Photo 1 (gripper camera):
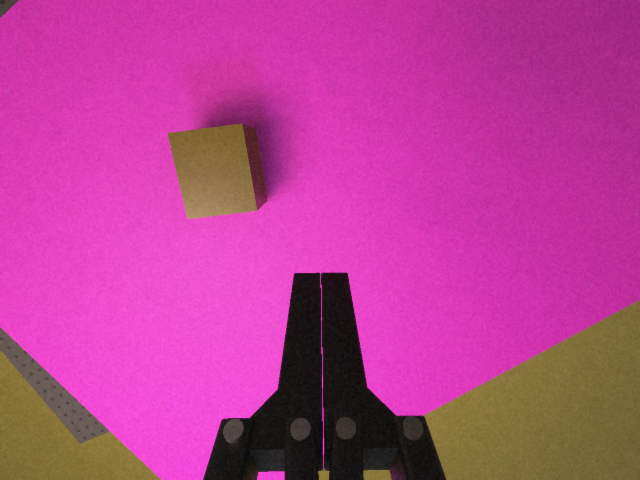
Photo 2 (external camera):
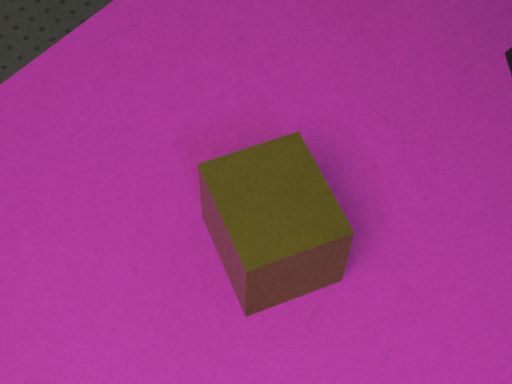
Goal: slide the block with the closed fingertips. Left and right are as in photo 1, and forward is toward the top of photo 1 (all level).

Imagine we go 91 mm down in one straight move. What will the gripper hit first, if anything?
Nothing
